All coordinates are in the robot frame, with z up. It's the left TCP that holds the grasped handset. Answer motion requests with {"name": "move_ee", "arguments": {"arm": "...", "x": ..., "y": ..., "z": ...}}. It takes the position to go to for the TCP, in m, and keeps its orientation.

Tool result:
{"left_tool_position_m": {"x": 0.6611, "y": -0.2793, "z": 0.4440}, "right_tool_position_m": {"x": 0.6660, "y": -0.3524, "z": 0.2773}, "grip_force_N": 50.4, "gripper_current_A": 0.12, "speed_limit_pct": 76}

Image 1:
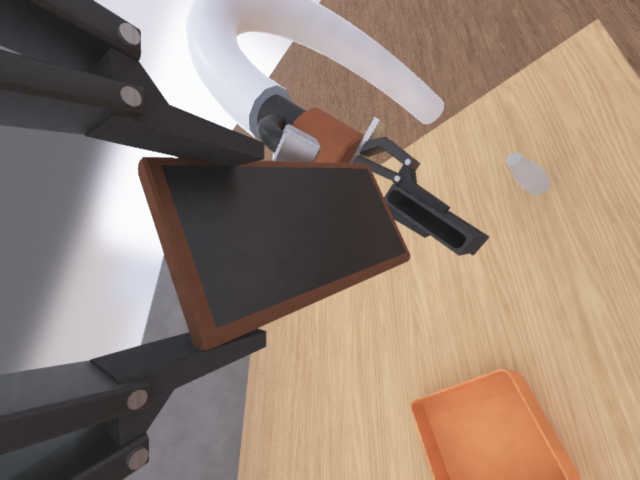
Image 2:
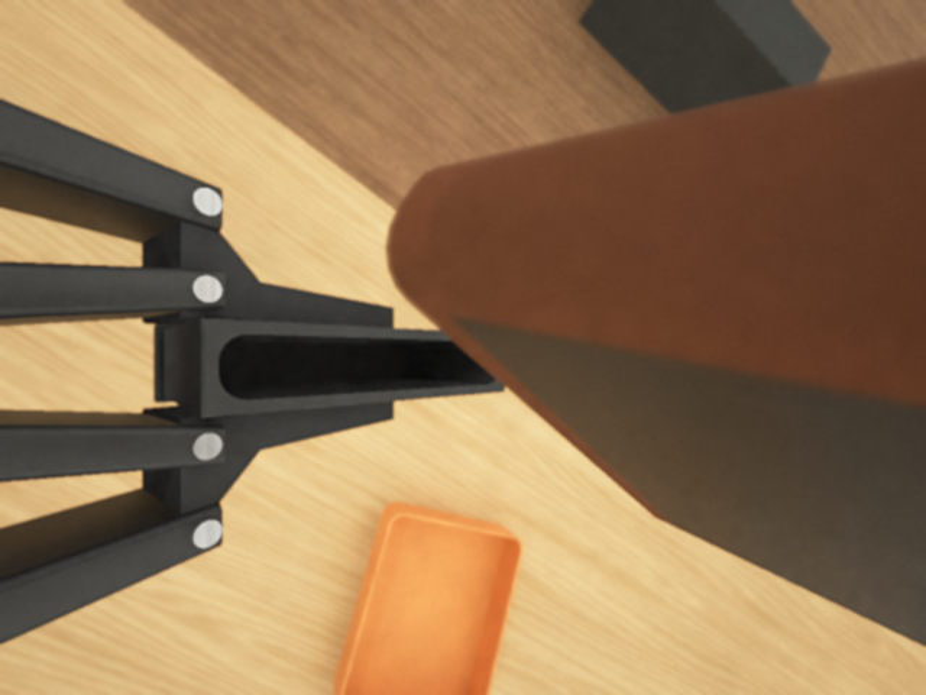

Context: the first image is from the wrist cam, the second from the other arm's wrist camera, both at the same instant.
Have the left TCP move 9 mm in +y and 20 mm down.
{"name": "move_ee", "arguments": {"arm": "left", "x": 0.6611, "y": -0.2703, "z": 0.4240}}
